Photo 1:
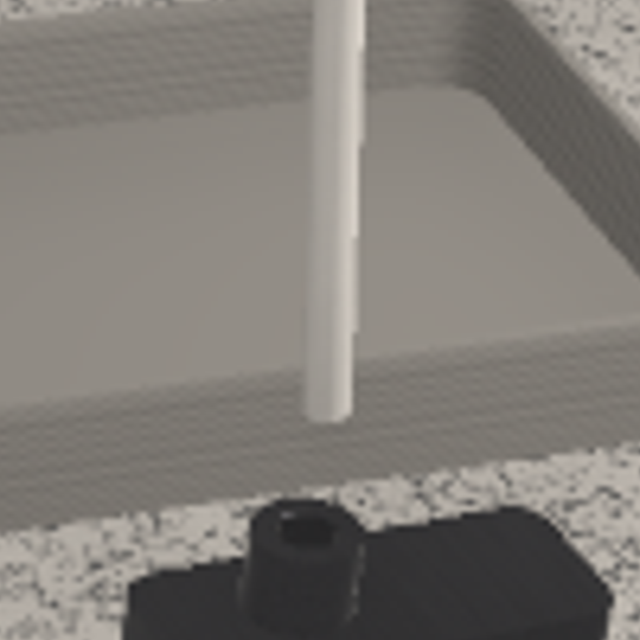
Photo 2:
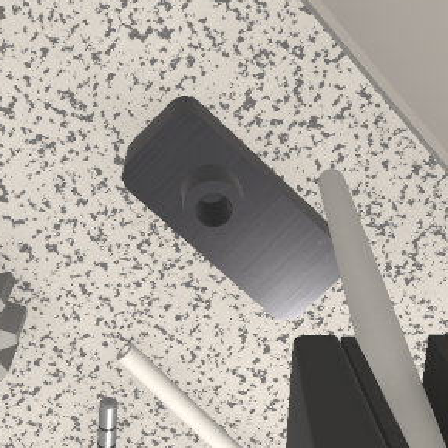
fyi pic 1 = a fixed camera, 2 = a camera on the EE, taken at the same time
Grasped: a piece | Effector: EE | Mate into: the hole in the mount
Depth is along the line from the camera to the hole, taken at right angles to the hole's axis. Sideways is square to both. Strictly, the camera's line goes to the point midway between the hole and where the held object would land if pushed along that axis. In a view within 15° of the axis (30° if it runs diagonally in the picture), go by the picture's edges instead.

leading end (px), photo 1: [327, 408]
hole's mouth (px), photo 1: [307, 529]
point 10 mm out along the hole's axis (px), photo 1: [315, 473]
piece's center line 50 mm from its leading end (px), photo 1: [334, 140]
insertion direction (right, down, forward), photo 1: [-0.03, 0.78, 0.62]
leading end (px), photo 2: [331, 181]
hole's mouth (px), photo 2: [214, 210]
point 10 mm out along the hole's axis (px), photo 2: [216, 224]
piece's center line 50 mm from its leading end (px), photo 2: [352, 248]
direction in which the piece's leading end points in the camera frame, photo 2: [0.09, -0.22, 0.97]
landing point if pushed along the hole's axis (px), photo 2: [330, 180]
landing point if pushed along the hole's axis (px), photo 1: [326, 412]

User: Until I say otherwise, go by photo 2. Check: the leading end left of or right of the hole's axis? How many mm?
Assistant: right, 33 mm

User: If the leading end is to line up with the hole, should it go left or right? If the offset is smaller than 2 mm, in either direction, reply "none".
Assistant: left

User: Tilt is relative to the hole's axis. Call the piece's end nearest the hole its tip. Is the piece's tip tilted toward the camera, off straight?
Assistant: No.

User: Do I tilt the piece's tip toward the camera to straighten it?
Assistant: Yes.

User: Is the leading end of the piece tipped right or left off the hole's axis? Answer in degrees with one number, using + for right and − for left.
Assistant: 5.5

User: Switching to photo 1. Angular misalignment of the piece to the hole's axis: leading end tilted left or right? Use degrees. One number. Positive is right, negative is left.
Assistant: 5.1

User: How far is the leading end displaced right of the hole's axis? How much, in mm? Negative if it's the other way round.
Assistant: 0

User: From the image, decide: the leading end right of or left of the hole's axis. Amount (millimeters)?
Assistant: 0 mm
